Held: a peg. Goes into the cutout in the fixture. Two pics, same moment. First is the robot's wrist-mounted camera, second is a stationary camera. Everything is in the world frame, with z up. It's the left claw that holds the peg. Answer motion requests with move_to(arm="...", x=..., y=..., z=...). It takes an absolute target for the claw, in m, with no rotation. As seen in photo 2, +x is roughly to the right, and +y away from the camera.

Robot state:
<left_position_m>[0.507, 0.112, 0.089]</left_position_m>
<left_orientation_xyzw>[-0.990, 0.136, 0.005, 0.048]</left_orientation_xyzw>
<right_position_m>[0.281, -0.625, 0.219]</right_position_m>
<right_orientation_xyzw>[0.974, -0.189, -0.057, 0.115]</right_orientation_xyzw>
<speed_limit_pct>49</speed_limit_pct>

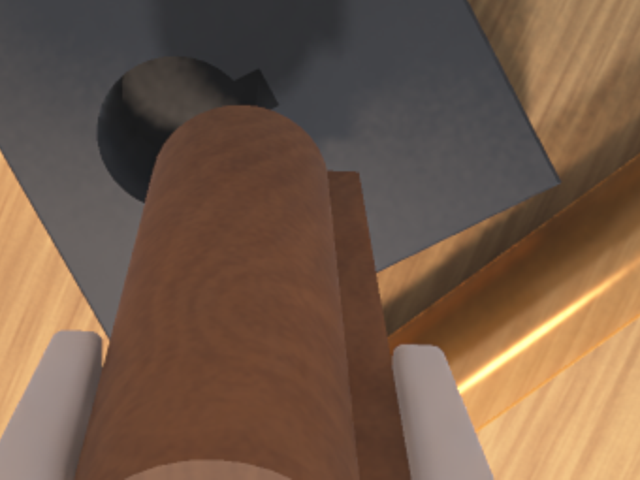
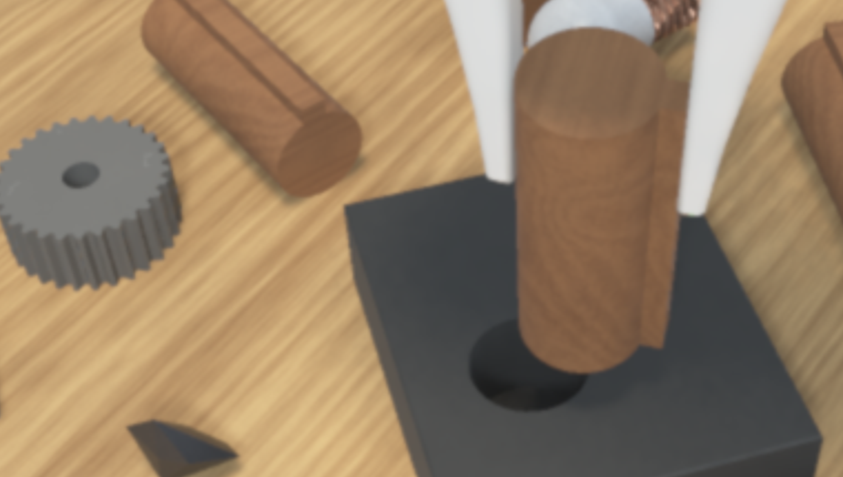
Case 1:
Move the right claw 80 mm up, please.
move_to(arm="right", x=0.281, y=-0.625, z=0.299)
